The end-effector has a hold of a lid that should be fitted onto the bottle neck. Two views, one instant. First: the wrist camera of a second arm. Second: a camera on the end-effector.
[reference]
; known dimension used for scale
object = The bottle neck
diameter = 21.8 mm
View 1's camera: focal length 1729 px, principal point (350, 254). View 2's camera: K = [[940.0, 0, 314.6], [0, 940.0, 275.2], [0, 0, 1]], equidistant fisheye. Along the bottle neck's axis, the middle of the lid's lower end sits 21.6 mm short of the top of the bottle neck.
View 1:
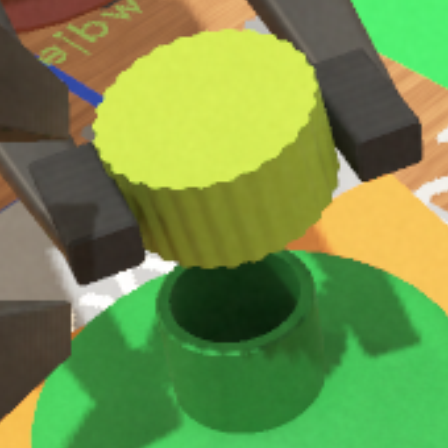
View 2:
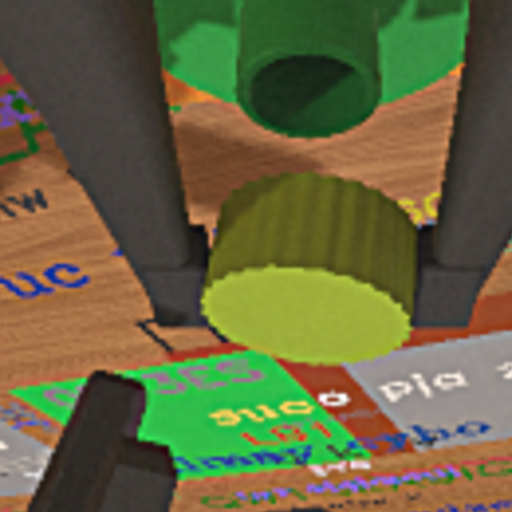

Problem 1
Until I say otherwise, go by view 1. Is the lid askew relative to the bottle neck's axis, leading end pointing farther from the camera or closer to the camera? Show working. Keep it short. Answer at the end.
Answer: If it were straight, the lid would be seen about 49° from end-on
It's seen about 47° from end-on
Its back end leans 49 - 47 = 2° closer to the camera, so its leading end points farther from the camera
Answer: farther

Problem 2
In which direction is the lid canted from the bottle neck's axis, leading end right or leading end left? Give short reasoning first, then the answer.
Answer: Leading end at (231, 185)
10 mm back along its center line: (212, 128)
If it were straight, that would be at (221, 124)
The difference has a component of 9.5 px left
At about 8.3 px/mm, that's 9.5 / 8.3 = 1.1 mm
Its back end leans asin(1.1 / 10) = 6° that way, so its leading end points right
Answer: right

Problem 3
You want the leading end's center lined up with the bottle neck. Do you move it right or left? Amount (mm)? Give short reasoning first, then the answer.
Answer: Leading end at (231, 185), bottle neck at (234, 294)
Gap along the axis ≈ 21.6 mm
Pushed straight on, it lands at (253, 306)
Its miss has a component of 15.9 px right
Scale that way ≈ 7.47 px/mm
Offset = 15.9 / 7.47 = 2.1 mm
Answer: left, 2.1 mm

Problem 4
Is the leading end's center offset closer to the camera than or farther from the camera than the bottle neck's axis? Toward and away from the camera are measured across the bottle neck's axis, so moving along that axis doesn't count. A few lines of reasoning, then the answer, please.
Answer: View 1: leading end at (231, 185), bottle neck at (234, 294)
View 2: leading end at (318, 230), bottle neck at (308, 95)
Let g be the gap along the axis, d the offset away from view 1's camera, and s the offset to the right in view 1
s ≈ 2.1 mm
In view 1 it looks 13.4 mm out along the axis: 0.71 g + 0.7 d = 13.4
In view 2 it looks 18.5 mm out along the axis: 0.76 g - 0.63 d + 0.16 s = 18.5
Solving: g = 21.6 mm, d = -2.8 mm
Answer: closer
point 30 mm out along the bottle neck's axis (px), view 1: (203, 123)
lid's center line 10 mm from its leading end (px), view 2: (309, 294)
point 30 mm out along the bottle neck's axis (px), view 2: (307, 271)
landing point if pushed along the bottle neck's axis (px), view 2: (317, 109)

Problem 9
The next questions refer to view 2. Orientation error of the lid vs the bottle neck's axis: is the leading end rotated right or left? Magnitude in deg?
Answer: right, 7°

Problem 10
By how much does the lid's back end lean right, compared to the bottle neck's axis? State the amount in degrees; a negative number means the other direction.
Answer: -7
